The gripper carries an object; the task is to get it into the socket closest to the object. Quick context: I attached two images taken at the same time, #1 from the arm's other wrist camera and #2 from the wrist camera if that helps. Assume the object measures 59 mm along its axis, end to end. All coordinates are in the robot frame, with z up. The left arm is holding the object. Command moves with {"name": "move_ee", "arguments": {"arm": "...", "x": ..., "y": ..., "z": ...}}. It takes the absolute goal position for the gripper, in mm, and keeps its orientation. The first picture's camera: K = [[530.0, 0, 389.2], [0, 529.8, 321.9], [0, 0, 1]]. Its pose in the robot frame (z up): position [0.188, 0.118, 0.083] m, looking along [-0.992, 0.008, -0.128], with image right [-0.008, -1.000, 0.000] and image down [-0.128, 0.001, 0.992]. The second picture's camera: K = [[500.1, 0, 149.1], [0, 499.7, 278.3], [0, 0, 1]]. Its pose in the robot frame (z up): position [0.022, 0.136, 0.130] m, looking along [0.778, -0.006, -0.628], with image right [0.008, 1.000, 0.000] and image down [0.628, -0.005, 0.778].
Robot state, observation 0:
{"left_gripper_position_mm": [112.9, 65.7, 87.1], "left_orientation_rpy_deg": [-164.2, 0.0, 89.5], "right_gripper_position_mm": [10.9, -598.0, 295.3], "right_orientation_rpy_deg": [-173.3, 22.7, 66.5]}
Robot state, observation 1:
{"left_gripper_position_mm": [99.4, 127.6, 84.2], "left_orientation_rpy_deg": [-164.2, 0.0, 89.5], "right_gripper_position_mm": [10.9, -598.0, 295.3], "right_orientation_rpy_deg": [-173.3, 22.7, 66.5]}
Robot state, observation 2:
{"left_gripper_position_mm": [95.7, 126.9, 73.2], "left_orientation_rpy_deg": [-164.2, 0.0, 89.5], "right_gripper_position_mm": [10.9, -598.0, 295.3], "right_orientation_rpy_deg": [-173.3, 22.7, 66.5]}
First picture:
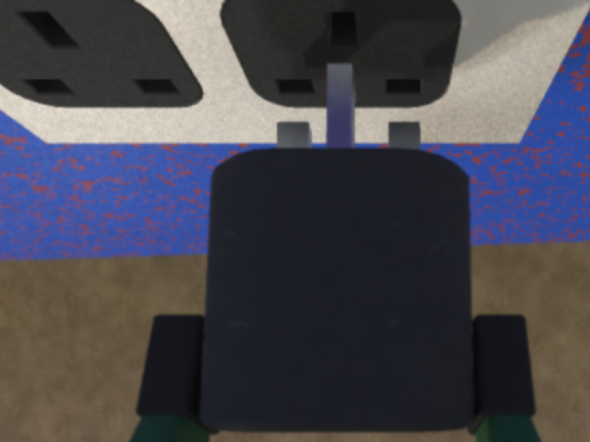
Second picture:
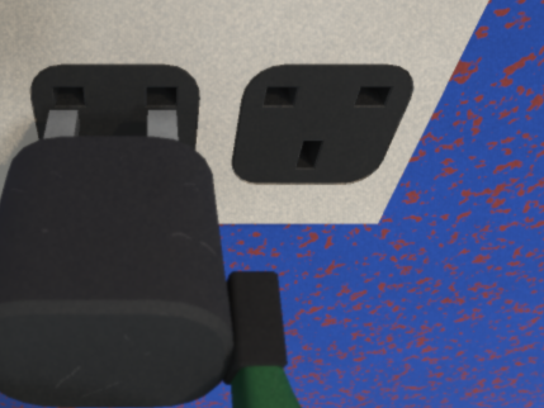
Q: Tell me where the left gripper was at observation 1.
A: [99.4, 127.6, 84.2]
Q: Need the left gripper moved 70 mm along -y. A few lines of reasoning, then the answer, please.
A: Now at [95.7, 126.9, 73.2]
Move by [0.0, -70.0, 0.0]
x: 95.7 + 0.0 = 95.7
y: 126.9 - 70.0 = 56.9
z: 73.2 + 0.0 = 73.2
Final answer: {"name": "move_ee", "arguments": {"arm": "left", "x": 95.7, "y": 56.9, "z": 73.2}}
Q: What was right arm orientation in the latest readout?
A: [-173.3, 22.7, 66.5]
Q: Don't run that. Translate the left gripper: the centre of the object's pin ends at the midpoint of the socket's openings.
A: {"name": "move_ee", "arguments": {"arm": "left", "x": 95.7, "y": 126.9, "z": 65.0}}
